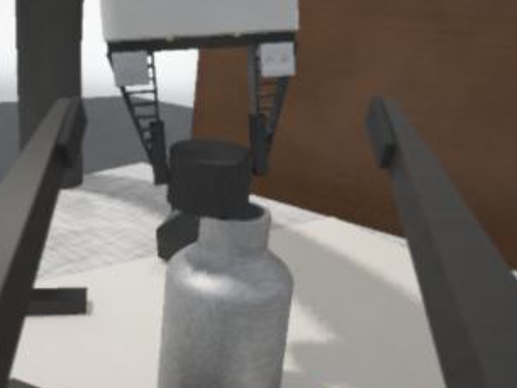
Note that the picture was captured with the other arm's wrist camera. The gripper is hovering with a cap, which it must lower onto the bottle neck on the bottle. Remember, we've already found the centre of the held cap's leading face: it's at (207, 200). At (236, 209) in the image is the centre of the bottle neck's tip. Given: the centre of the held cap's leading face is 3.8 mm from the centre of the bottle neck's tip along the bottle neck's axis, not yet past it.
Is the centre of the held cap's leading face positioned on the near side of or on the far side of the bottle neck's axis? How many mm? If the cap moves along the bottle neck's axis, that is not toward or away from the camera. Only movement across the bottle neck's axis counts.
Can't tell exactly from this view: somewhere between 10.0 mm to the near side and 2.0 mm to the far side. A closer look or another angle would help.

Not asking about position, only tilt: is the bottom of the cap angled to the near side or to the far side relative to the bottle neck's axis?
far side

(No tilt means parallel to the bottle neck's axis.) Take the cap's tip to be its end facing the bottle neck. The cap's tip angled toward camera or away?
away

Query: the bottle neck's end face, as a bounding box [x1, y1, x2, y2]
[203, 198, 270, 221]

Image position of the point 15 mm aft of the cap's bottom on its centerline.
(210, 174)

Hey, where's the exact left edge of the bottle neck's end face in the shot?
(203, 206)

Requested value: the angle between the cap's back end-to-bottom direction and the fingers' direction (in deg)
13

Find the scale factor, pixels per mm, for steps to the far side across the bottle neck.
0.6

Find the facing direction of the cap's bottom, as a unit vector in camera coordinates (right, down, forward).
[-0.09, 0.96, 0.25]

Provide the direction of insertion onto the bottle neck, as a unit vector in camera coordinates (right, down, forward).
[-0.09, 0.98, 0.18]

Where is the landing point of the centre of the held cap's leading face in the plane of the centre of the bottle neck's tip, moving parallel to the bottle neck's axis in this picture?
(207, 206)
